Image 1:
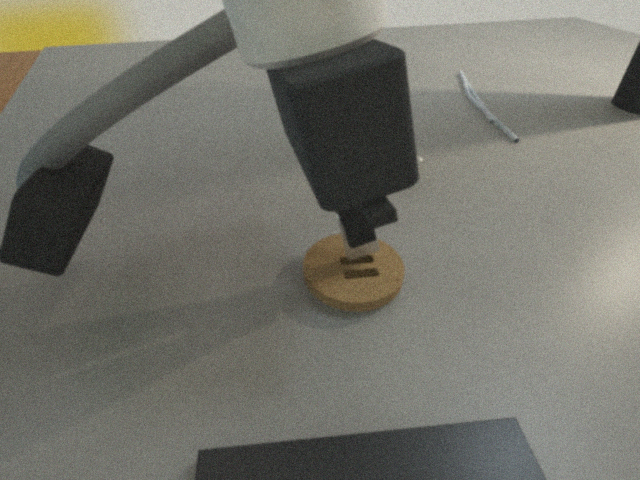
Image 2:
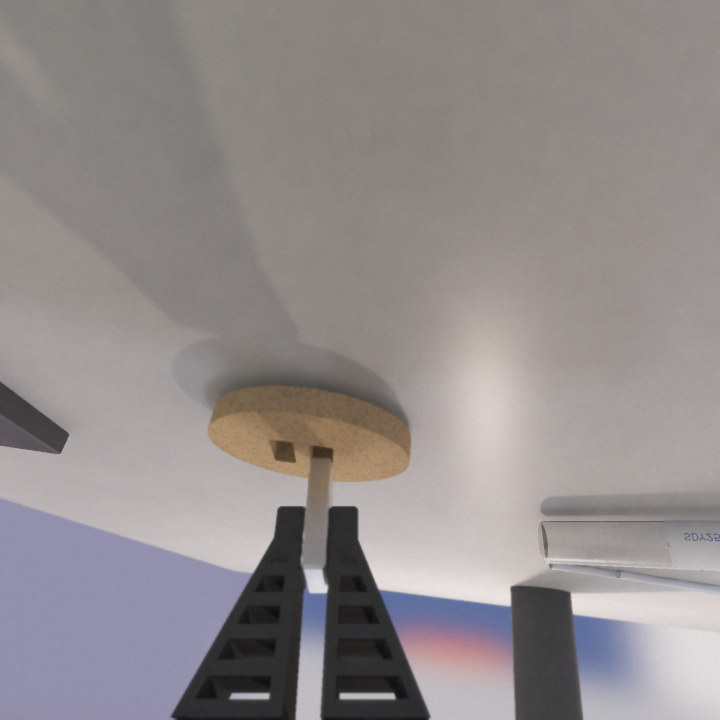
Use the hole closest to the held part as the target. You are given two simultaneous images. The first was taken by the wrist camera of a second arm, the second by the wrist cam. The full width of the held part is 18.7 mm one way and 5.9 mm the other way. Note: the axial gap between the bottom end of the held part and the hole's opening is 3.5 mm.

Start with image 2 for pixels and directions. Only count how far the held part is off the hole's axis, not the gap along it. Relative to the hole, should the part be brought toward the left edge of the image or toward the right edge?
It should be brought toward the left edge.

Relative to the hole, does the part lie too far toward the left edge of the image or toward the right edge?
It lies too far toward the right edge.

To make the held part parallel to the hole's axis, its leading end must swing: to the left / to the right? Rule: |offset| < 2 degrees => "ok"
right

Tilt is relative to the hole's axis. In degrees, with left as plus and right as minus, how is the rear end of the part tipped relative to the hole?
-5°

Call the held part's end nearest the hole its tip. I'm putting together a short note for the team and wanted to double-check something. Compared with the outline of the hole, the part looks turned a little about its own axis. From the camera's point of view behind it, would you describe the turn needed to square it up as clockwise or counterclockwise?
Clockwise

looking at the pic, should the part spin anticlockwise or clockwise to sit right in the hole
clockwise

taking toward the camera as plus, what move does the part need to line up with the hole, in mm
+3.7 mm

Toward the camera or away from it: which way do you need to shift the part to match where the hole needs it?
Toward

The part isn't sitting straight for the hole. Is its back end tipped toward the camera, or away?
Toward

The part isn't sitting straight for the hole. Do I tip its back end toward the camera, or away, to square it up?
Away
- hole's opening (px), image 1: (356, 259)
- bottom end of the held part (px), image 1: (363, 253)
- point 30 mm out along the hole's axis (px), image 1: (361, 217)
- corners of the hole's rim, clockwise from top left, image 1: (338, 257), (371, 254), (374, 262), (340, 265)
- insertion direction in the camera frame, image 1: [-0.02, 0.77, 0.64]
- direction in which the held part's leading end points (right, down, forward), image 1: [0.24, 0.79, 0.57]
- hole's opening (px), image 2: (321, 457)
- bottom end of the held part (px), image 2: (322, 473)
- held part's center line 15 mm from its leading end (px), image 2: (319, 523)
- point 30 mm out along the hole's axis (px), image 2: (302, 570)
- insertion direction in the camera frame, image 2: [0.12, -0.86, 0.49]
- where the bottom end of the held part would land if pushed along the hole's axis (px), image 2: (324, 461)
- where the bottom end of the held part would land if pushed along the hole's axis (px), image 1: (362, 258)
